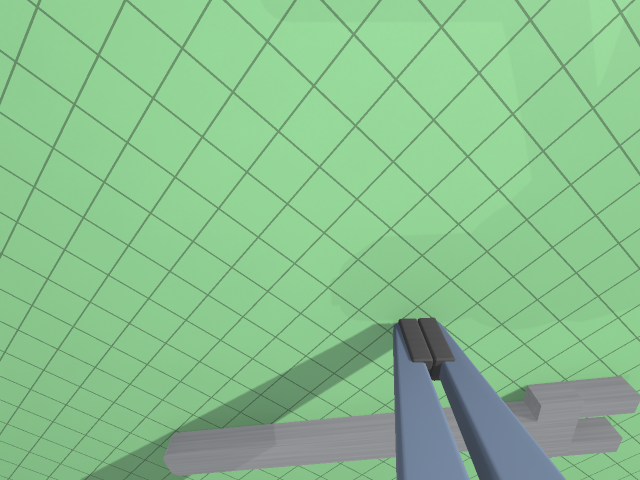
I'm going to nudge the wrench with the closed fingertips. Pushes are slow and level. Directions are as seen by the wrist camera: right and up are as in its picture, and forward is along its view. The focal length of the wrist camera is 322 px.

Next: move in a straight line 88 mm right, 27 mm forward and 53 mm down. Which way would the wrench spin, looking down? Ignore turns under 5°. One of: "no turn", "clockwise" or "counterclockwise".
clockwise
